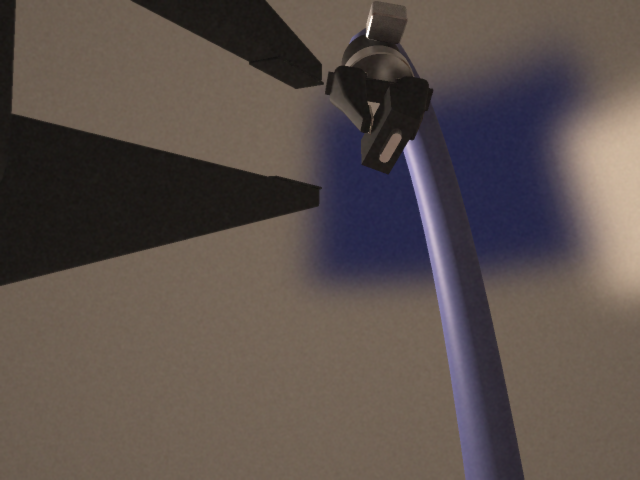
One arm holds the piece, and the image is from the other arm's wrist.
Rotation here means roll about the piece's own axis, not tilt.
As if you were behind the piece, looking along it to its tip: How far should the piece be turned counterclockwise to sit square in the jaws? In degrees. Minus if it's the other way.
-12

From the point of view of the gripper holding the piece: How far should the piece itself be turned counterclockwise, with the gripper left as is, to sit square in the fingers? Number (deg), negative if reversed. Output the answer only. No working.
-12

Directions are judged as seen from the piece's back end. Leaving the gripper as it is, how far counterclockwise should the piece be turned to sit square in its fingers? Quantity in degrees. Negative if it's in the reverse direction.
-12
